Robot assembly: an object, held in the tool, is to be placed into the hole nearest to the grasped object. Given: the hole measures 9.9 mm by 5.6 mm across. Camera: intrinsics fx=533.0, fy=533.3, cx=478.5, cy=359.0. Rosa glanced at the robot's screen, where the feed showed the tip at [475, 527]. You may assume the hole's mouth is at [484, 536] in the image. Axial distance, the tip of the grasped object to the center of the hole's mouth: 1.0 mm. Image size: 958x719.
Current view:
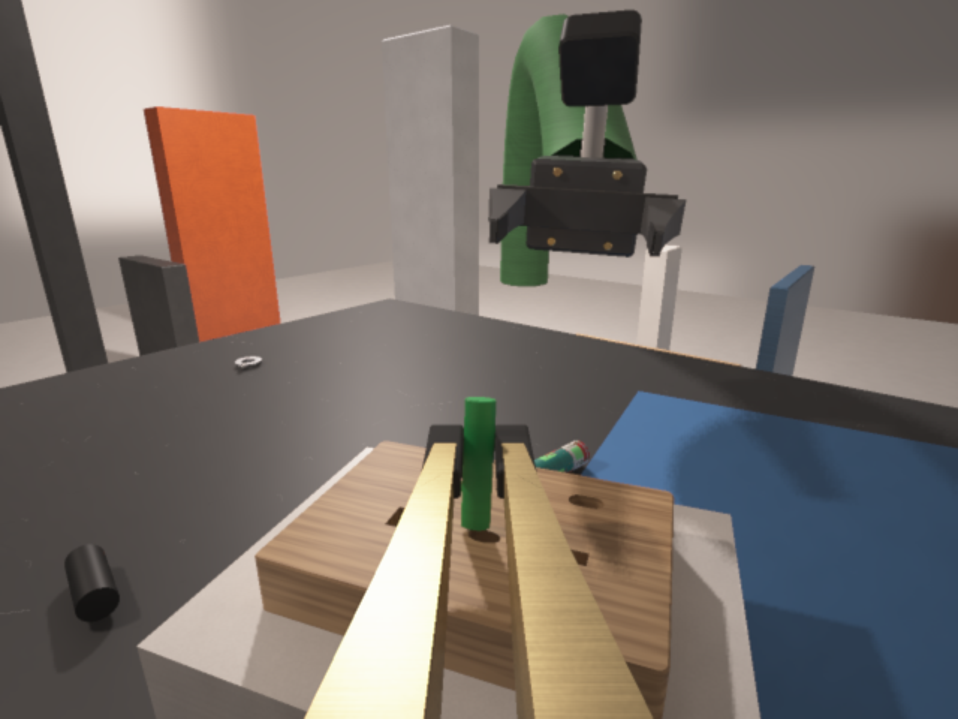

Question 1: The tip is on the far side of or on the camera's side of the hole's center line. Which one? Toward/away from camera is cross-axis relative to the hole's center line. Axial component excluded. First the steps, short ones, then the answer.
Tip at [475, 527], hole at [484, 536]
Gap along the axis ≈ 1.0 mm
Pushed straight in, it lands at [475, 530]
Its miss has a component of 6.1 px away from the camera
Scale that way ≈ 2.2 px/mm
Offset = 6.1 / 2.2 = 2.8 mm
=> far side
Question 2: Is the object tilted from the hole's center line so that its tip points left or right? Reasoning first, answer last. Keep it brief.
Tip at [475, 527]
30 mm back along its center line: [479, 429]
If it were straight, that would be at [475, 433]
The difference has a component of 4.3 px right
At about 3.65 px/mm, that's 4.3 / 3.65 = 1.2 mm
Its back end leans asin(1.2 / 30) = 2° that way, so its tip points left
=> left
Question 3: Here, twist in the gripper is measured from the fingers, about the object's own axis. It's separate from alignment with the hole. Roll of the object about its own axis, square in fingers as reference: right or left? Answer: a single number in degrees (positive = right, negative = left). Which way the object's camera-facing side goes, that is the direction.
-5
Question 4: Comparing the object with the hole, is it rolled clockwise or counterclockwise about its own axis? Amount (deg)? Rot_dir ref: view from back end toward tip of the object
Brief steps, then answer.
Across its tip, its midline runs from [460, 525] to [490, 528]
Matched to the hole, that would run from [461, 523] to [489, 530]
So it's rolled about 15° counterclockwise
=> 15° counterclockwise
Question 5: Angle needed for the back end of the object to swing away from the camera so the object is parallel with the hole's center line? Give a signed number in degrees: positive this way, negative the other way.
-5
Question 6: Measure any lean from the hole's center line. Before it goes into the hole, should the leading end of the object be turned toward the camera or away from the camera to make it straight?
away
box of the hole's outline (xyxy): [467, 529, 500, 543]
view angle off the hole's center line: 53°
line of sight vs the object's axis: 59°
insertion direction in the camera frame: [0.00, 0.95, 0.32]
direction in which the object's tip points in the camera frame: [-0.04, 0.97, 0.23]
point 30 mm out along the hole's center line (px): [484, 441]
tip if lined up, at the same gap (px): [484, 533]
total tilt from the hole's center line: 6°
